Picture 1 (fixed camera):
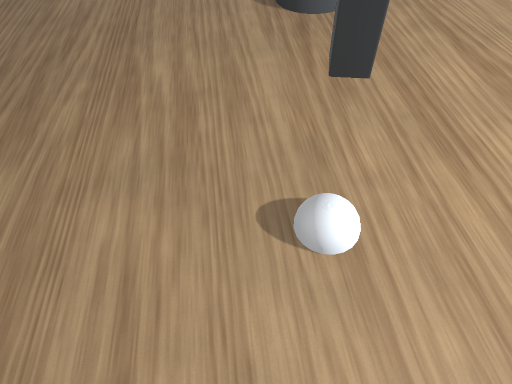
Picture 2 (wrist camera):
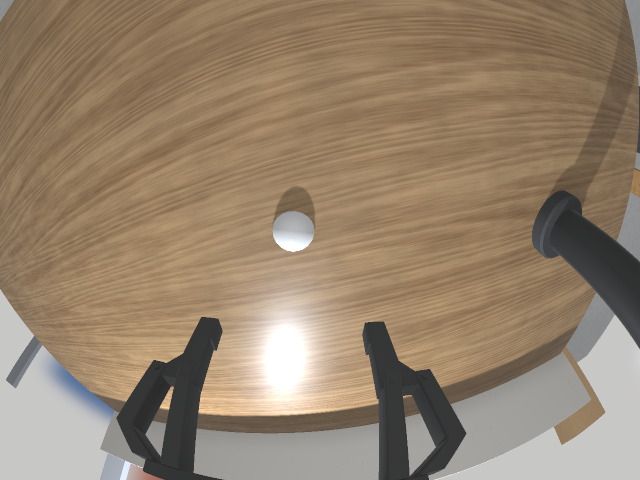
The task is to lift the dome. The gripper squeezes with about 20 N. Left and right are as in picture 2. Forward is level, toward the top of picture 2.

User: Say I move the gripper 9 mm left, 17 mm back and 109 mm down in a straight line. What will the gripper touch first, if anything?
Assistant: Nothing
